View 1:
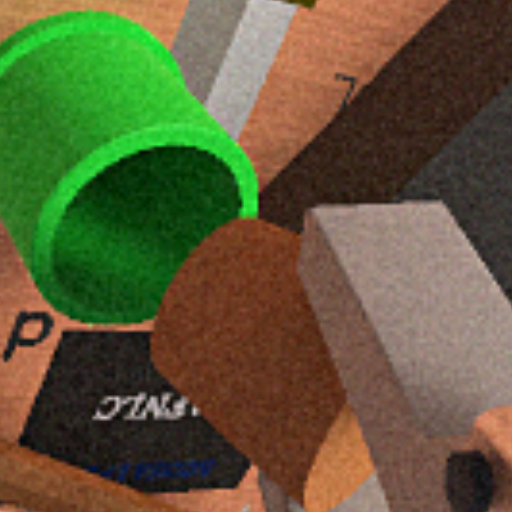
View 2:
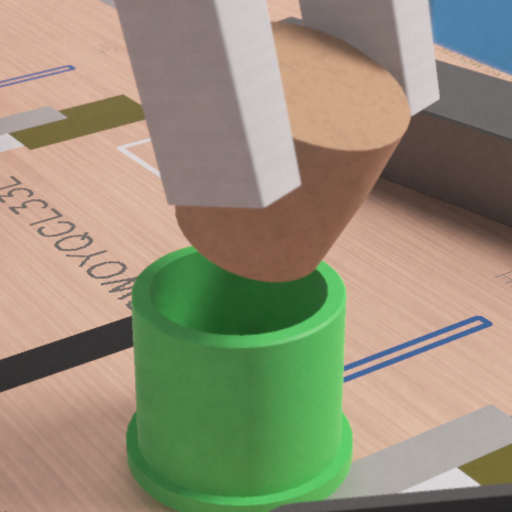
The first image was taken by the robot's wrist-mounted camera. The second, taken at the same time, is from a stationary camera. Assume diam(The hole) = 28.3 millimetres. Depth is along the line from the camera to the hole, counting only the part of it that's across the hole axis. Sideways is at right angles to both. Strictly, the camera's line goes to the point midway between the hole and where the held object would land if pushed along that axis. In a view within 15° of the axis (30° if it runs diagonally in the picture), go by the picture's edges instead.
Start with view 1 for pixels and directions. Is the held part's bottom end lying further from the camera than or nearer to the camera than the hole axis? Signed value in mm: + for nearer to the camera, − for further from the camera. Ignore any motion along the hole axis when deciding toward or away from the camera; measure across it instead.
-3.5
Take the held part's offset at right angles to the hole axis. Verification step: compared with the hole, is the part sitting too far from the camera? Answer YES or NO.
YES
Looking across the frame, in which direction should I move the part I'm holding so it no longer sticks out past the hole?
To the left.
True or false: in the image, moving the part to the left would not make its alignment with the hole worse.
True
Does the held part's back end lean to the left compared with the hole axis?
No
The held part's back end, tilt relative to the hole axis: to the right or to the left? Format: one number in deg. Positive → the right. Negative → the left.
20
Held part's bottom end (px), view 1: [214, 298]
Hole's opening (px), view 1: [149, 233]
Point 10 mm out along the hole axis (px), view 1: [180, 279]
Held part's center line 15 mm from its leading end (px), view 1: [304, 359]
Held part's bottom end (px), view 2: [250, 226]
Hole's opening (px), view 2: [238, 288]
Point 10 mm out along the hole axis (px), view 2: [238, 232]
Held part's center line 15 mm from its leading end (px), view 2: [283, 149]
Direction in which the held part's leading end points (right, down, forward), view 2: [-0.27, 0.71, 0.65]
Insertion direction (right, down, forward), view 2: [0.04, 0.87, 0.49]
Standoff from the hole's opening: 12.9 mm
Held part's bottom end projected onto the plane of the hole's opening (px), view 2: [250, 300]
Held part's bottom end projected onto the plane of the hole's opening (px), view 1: [173, 239]
